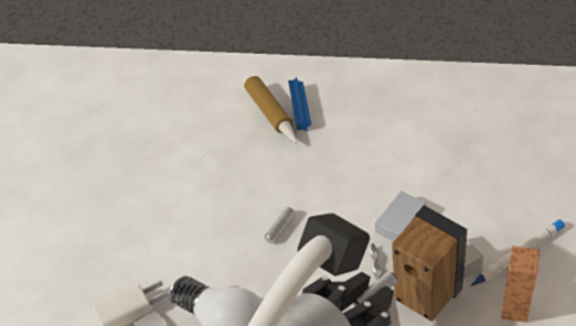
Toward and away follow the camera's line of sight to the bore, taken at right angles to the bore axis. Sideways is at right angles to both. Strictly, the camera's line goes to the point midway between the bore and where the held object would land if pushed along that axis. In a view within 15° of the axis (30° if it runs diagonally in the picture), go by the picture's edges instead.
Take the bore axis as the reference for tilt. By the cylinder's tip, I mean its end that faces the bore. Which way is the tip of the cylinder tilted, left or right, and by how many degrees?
Right, 9 degrees
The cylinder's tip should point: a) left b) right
a
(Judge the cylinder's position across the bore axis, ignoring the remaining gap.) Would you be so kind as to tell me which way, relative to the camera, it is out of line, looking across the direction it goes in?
Toward the camera
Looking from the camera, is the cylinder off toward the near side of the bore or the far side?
Near side
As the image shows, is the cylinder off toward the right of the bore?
No
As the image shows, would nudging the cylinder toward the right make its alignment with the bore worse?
No
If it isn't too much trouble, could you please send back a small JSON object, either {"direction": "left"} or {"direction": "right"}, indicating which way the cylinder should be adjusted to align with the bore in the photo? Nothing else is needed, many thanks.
{"direction": "right"}
